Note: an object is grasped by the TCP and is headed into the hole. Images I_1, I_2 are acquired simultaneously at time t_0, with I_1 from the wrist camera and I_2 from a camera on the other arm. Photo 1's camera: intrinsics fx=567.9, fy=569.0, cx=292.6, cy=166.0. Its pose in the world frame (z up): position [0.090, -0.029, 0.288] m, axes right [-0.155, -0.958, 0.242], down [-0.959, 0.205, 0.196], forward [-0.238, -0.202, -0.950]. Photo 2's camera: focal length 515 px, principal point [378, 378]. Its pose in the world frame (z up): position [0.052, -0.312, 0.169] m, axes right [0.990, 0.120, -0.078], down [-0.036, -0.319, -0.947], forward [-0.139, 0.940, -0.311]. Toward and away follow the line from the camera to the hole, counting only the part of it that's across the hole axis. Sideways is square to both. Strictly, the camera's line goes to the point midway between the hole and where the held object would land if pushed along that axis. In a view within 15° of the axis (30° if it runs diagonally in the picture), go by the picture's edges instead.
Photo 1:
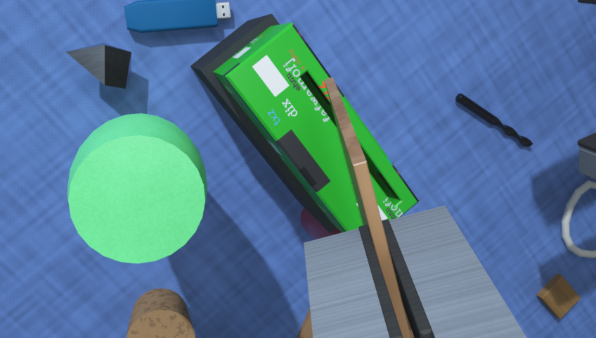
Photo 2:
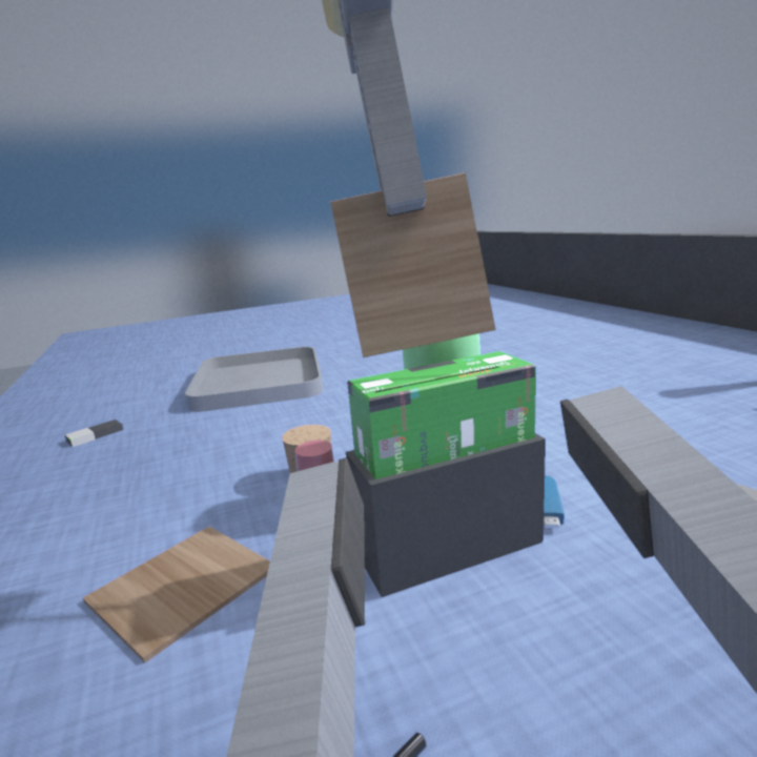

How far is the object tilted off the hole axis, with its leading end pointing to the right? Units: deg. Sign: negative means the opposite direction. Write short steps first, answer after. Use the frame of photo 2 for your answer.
Leading end at [429, 344]
50 mm back along its center line: [406, 233]
If it were straight, that would be at [423, 228]
The difference has a component of 17.5 px to the left
At about 2.32 px/mm, that's 17.5 / 2.32 = 7.5 mm
Its rear end leans asin(7.5 / 50) = 9° that way, so its leading end points to the right
Answer: 9

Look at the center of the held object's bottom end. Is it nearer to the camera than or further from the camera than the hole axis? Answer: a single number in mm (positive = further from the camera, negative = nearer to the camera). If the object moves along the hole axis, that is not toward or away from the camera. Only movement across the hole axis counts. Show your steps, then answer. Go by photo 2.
Photo 2: leading end at [429, 344], hole at [438, 378]
Photo 1: leading end at [351, 163], hole at [353, 141]
Let g be the gap along the axis, d the offset away from photo 2's camera, and s the offset to the right in photo 2
s ≈ -3.6 mm
In photo 2 it looks 15.4 mm out along the axis: 0.95 g + 0.32 d = 15.4
In photo 1 it looks 2.4 mm out along the axis: 0.38 g - 0.75 d - 0.55 s = 2.4
Solving: g = 14.0 mm, d = 6.5 mm
Answer: 6.5

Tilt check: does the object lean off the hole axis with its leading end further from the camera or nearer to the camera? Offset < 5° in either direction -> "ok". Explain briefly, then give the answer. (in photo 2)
If it were straight, the object would be seen about 75° from end-on
It's seen about 89° from end-on
Its rear end leans 89 - 75 = 14° further from the camera, so its leading end points nearer to the camera
Answer: Nearer

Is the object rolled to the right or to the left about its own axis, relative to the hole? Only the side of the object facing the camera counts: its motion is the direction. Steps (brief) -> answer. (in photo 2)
Across its leading end, its midline runs from [363, 358] to [495, 330]
Matched to the hole, that would run from [366, 357] to [487, 332]
So it's rolled about 20° to the left
Answer: Left

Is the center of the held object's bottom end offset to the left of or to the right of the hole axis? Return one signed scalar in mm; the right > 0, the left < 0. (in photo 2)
-3.6

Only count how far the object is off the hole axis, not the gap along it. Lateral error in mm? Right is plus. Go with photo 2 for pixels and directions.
-3.6 mm

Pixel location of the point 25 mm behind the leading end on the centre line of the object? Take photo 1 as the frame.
[361, 195]

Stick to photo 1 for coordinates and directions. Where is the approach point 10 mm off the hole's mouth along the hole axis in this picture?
[363, 146]

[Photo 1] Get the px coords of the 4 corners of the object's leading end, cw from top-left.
[324, 79], [332, 76], [375, 237], [367, 239]

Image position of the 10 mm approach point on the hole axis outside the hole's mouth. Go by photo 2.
[437, 356]

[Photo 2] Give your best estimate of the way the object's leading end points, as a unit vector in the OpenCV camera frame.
[0.20, 0.98, 0.06]

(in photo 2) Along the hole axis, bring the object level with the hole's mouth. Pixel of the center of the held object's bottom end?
[430, 374]

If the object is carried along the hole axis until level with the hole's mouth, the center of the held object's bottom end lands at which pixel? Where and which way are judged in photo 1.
[337, 155]

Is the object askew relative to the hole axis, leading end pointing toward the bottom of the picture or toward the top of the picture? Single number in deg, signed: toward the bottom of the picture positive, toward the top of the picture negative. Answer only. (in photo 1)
-15

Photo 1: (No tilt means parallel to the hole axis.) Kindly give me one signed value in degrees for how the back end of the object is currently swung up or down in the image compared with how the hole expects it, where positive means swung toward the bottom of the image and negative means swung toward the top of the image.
+15°
